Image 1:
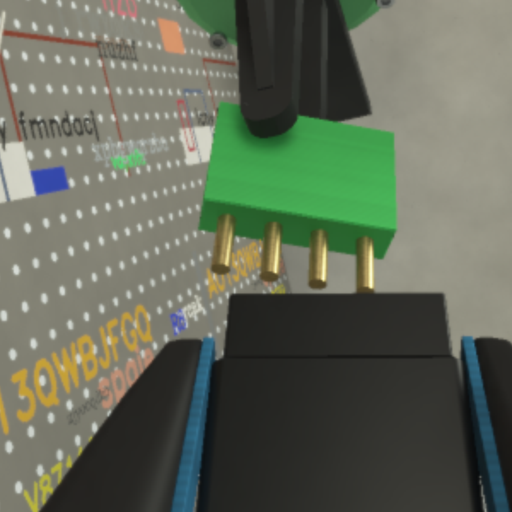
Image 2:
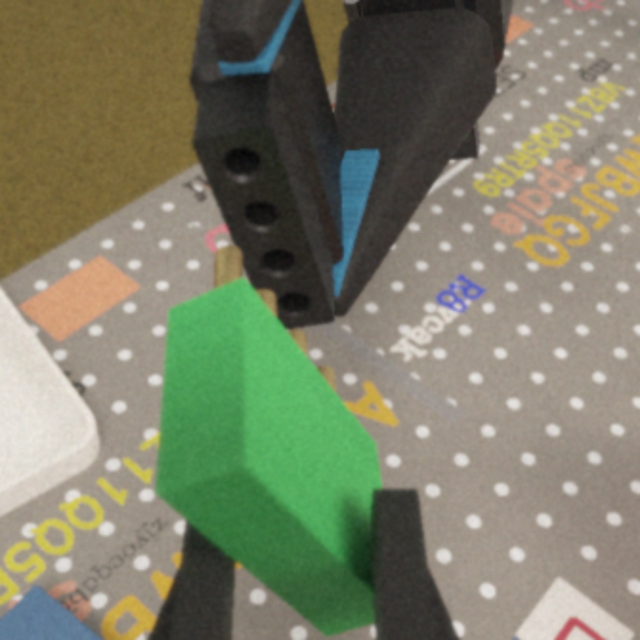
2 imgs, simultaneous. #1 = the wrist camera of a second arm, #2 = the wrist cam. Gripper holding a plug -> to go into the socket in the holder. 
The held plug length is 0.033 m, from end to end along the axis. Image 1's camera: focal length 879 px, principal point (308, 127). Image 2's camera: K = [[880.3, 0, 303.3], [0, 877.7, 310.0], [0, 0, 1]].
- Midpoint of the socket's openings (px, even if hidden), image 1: (337, 311)
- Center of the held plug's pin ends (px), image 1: (293, 280)
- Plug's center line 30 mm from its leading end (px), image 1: (302, 145)
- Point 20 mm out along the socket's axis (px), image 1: (335, 216)
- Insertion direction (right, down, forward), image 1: [-0.01, 0.67, -0.74]
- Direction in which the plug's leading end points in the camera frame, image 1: [-0.04, 0.72, -0.69]
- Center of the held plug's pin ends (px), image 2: (278, 318)
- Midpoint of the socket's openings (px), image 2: (270, 240)
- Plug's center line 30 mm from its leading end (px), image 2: (289, 532)
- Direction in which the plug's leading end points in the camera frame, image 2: [-0.06, -0.70, 0.71]
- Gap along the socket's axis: 6.6 mm
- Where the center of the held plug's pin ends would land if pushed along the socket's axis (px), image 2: (280, 280)
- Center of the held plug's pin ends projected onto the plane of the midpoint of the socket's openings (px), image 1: (292, 314)

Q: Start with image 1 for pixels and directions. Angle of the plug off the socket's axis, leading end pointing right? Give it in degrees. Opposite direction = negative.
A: -2

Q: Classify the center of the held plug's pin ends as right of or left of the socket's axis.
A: Left

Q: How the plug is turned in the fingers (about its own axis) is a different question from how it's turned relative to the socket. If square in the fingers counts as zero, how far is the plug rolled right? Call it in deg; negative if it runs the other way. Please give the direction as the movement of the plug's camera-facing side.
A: 28

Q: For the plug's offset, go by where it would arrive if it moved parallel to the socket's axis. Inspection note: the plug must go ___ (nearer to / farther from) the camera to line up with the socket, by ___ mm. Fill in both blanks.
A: Nearer to, 0.9 mm

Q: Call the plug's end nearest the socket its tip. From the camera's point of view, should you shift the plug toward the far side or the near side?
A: The near side

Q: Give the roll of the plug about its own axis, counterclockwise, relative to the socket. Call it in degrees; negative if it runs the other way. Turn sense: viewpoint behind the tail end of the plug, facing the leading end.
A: 14

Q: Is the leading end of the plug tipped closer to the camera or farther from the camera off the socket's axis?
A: Farther

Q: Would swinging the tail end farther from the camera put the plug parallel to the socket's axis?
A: Yes

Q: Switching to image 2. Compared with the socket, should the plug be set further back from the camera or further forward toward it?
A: Further forward

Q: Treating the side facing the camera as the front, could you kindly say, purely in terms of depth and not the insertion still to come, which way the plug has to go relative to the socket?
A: Toward the front
